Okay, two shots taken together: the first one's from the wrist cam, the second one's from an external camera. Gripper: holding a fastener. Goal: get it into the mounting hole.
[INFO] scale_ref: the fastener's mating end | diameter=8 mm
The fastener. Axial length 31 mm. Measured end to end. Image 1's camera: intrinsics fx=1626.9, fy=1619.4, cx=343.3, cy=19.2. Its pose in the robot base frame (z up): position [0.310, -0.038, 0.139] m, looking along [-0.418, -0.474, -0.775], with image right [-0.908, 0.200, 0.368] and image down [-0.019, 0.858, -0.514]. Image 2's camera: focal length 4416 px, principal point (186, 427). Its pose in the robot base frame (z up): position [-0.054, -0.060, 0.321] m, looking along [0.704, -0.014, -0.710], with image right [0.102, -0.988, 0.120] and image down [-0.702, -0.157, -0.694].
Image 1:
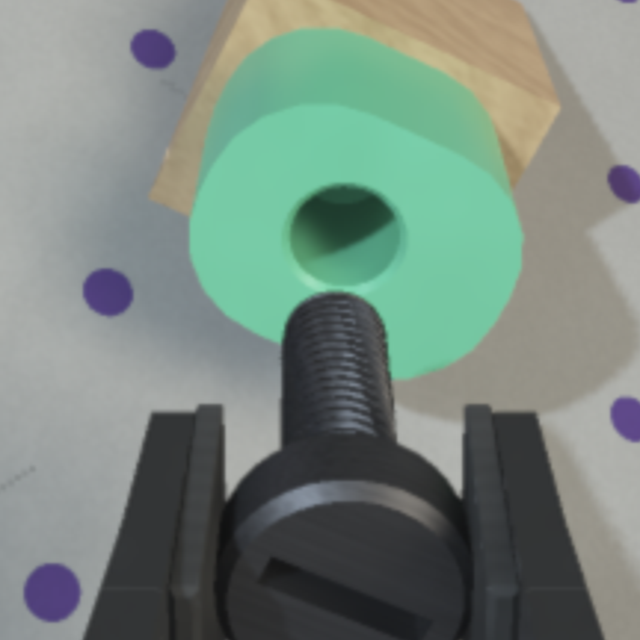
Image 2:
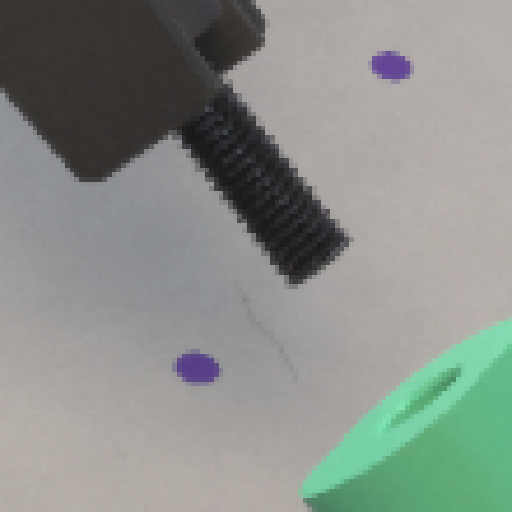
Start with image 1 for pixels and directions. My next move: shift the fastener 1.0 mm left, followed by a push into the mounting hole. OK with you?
No. That move goes the wrong way. Shift the fastener 1.0 mm right. Then push it straight in.
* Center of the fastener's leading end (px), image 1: (334, 334)
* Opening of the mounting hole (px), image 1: (344, 240)
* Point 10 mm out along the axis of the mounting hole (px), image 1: (345, 295)
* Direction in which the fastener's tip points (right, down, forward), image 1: [-0.03, -0.31, 0.95]
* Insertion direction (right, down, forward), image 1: [-0.01, -0.31, 0.95]
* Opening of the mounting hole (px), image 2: (418, 400)
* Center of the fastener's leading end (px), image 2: (320, 263)
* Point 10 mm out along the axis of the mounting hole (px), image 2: (356, 318)
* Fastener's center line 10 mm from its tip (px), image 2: (257, 182)
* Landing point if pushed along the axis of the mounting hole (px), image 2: (420, 396)
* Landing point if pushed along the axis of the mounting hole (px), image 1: (333, 239)
